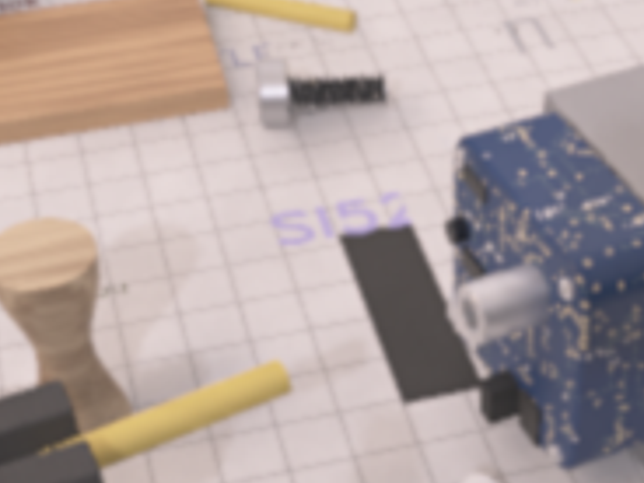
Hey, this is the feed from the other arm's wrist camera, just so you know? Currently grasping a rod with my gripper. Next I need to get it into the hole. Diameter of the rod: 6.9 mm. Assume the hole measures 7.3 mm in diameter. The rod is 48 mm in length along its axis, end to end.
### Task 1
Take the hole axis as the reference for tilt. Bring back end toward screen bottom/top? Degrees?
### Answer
Toward screen top, 4°
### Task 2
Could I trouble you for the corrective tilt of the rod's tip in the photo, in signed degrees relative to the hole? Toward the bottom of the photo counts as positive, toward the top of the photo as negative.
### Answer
+4°
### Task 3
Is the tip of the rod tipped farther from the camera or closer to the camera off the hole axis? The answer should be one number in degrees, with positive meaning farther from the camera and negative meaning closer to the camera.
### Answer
4
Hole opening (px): (469, 314)
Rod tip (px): (283, 376)
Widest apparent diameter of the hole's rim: 37 px
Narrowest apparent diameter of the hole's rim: 13 px
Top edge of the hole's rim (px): (464, 297)
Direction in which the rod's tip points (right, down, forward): [0.86, -0.38, 0.33]
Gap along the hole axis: 38.8 mm
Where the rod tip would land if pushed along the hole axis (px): (469, 315)
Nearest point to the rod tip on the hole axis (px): (283, 375)
